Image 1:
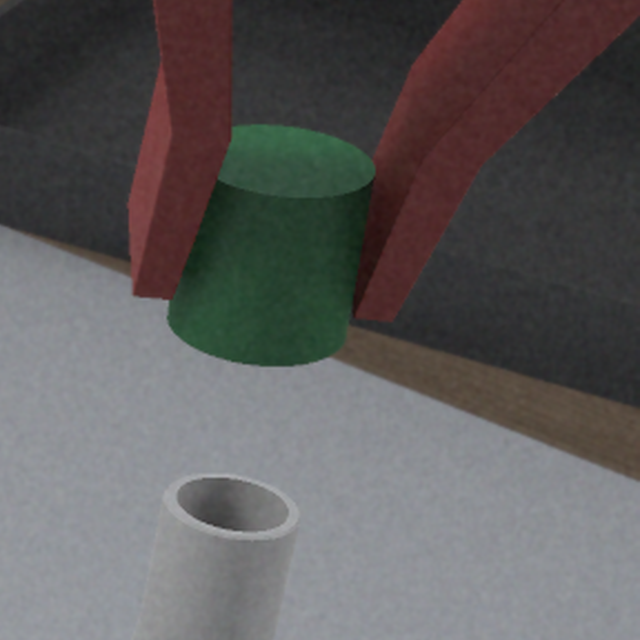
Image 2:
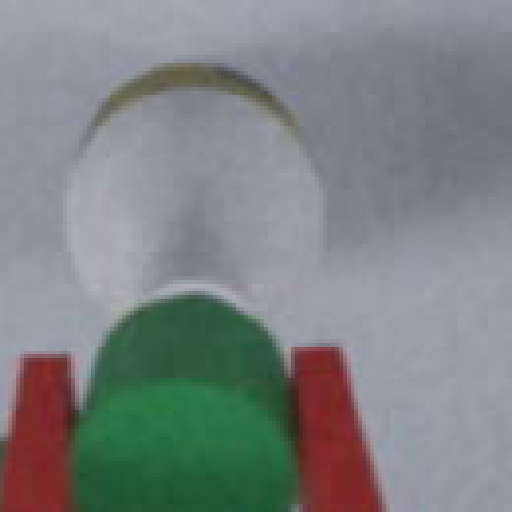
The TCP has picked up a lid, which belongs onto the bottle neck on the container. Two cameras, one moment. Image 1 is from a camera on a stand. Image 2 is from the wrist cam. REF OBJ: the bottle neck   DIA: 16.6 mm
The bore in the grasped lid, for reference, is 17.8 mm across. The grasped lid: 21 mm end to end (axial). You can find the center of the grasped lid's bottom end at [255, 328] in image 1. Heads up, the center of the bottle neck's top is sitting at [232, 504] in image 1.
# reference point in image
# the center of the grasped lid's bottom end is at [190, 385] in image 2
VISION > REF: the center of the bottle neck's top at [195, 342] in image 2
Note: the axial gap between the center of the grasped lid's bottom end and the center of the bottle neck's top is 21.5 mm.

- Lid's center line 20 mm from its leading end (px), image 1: [280, 171]
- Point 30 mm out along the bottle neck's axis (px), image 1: [279, 278]
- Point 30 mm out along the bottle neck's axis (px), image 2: [198, 455]
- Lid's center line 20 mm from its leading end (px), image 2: [182, 476]
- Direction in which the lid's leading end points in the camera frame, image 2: [-0.07, -0.10, 0.99]
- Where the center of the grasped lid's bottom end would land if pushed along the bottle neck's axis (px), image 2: [190, 311]
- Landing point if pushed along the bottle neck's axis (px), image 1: [222, 487]
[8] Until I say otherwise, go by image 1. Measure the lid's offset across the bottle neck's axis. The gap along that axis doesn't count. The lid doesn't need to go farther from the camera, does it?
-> No, it doesn't.
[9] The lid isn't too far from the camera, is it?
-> Yes, it is.
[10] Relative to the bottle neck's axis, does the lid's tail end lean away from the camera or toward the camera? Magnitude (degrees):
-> Toward, 1 degree
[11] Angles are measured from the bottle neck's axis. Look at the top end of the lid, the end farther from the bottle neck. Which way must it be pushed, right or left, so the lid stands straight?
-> Right
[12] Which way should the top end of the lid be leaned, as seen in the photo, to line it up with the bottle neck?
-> Right
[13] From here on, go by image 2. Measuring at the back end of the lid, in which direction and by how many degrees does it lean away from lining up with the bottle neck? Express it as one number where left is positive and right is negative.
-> +2°
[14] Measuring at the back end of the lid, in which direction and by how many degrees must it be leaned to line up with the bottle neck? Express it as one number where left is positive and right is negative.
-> -2°
